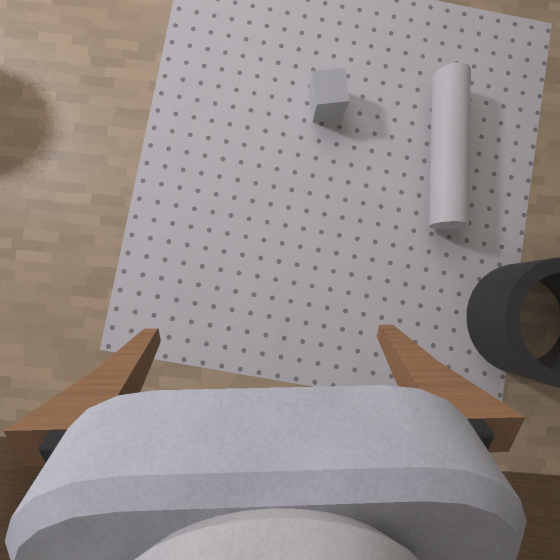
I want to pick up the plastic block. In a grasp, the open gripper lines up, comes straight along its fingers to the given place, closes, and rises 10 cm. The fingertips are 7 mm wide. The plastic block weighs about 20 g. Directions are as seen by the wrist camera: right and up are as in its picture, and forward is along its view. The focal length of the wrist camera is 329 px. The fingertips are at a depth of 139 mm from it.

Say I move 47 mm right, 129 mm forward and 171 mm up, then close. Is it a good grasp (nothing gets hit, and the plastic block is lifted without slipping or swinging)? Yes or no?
No

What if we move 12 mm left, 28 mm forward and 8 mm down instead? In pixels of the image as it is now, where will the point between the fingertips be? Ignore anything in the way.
[248, 340]

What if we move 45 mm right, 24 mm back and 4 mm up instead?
[397, 332]

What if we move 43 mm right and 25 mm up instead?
[370, 274]

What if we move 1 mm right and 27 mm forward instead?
[274, 323]

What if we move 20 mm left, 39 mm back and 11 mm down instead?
[200, 389]

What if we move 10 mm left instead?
[246, 332]

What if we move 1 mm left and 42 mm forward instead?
[270, 320]

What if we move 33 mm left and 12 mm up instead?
[192, 304]
